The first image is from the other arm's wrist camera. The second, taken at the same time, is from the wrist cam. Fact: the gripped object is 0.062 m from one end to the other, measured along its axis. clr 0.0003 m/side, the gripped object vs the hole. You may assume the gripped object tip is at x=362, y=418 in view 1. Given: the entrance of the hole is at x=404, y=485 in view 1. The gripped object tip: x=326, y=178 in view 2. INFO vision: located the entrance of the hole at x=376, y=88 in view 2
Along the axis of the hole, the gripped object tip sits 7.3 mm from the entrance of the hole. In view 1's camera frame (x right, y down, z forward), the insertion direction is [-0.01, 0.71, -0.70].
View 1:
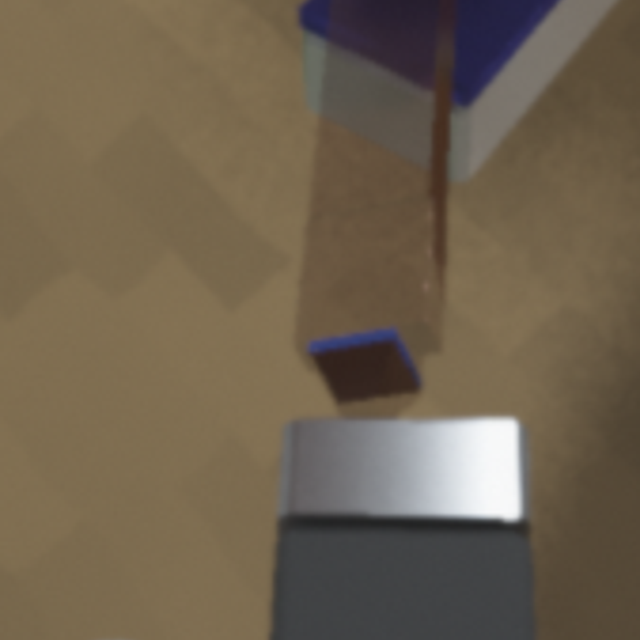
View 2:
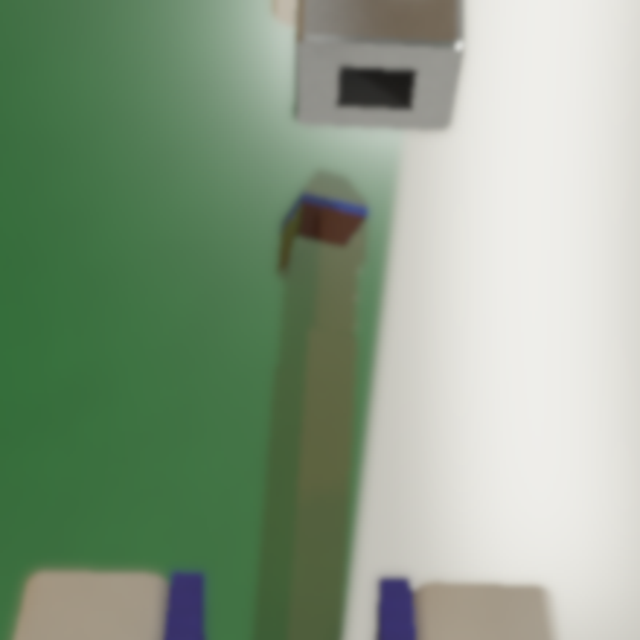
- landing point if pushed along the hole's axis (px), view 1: x=359, y=519

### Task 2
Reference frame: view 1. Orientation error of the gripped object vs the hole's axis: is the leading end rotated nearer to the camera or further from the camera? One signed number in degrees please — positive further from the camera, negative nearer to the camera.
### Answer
-1
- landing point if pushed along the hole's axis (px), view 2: x=330, y=103
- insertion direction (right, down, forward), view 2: [0.06, -0.85, 0.53]
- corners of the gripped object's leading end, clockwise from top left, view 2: x=317, y=168, x=345, y=175, x=335, y=188, x=308, y=182

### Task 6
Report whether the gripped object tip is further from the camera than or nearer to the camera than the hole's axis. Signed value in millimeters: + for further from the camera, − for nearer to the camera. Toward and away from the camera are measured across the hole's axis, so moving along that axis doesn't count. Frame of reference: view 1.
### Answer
3.7

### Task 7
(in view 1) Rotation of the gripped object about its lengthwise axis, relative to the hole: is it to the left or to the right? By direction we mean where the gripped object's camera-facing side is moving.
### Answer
left

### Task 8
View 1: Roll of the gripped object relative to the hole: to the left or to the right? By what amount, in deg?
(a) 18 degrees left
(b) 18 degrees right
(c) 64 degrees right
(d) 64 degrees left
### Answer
a

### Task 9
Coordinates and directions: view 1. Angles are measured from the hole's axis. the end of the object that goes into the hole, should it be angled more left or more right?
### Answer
right

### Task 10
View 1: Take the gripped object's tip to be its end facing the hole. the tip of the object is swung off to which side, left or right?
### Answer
left
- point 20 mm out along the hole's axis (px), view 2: x=368, y=308
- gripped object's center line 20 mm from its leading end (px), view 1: x=380, y=178
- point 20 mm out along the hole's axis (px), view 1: x=408, y=222
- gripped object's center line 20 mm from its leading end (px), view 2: x=311, y=405
